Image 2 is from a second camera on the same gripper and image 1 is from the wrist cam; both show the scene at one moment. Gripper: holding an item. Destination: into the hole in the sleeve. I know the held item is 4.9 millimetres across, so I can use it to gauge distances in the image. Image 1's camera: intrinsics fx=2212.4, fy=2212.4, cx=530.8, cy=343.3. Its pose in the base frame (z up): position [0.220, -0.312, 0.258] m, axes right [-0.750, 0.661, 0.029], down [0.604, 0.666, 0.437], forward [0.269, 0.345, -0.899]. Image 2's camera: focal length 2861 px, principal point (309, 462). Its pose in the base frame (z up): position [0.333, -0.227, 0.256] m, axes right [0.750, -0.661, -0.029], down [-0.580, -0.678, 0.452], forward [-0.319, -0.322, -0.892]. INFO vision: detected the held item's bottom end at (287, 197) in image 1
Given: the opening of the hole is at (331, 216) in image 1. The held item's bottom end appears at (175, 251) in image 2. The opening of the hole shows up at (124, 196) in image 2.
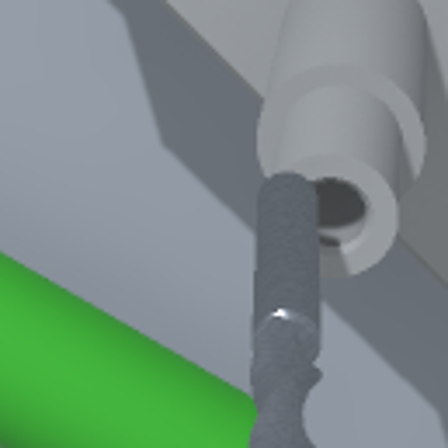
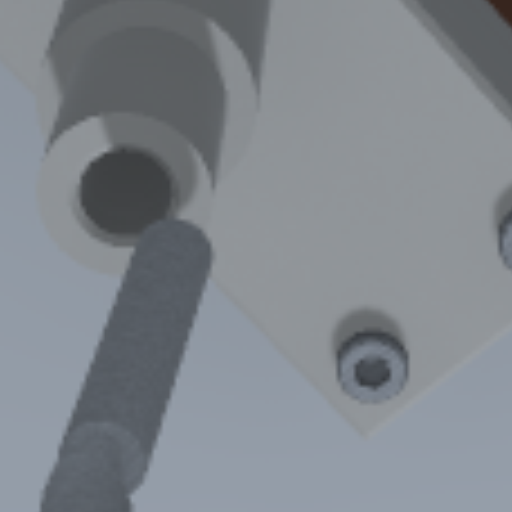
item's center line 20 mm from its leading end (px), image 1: (287, 294)
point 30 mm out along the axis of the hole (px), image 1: (309, 378)
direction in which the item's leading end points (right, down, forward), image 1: [-0.10, -0.42, 0.90]
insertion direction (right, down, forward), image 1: [-0.03, -0.44, 0.90]
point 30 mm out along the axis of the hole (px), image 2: (76, 400)
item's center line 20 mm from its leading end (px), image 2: (126, 392)
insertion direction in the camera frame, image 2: [0.03, -0.45, 0.89]
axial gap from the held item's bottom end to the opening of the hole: 2.4 mm
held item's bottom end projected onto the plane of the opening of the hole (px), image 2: (177, 236)
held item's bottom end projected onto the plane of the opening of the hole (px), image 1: (289, 186)

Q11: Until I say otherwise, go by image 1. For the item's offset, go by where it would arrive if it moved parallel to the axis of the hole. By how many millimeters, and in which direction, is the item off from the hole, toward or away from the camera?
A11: 2.0 mm toward the camera

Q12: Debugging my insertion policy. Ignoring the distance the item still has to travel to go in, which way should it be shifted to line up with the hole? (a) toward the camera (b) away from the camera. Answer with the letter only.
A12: b

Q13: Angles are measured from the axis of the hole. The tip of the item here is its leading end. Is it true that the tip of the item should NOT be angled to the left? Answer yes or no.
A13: yes

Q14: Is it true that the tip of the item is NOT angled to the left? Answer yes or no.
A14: no

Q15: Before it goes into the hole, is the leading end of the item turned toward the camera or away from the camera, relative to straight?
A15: away

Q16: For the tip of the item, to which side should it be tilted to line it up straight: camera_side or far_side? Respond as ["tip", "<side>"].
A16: ["tip", "camera_side"]
